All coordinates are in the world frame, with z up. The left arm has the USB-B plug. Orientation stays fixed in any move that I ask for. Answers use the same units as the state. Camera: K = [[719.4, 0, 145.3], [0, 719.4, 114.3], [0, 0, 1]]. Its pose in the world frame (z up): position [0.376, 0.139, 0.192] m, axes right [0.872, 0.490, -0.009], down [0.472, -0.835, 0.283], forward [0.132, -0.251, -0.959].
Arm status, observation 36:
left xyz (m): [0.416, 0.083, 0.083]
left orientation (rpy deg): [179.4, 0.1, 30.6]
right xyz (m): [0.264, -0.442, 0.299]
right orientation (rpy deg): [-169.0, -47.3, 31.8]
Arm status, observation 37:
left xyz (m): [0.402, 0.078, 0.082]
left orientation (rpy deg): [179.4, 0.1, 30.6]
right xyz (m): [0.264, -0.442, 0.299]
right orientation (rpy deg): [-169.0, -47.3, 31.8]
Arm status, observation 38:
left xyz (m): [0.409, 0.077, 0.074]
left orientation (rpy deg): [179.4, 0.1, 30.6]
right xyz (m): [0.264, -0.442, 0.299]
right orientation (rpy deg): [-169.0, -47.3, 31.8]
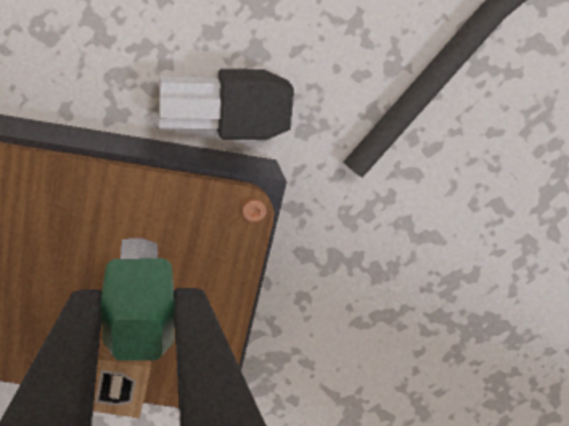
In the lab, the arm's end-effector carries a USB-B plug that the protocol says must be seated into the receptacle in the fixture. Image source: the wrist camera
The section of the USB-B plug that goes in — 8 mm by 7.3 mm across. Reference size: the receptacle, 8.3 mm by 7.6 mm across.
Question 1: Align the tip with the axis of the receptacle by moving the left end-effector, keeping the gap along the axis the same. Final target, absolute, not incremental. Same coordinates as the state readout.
[0.424, 0.037, 0.074]
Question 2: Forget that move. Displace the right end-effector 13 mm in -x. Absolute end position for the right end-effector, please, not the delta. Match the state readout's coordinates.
[0.251, -0.442, 0.299]
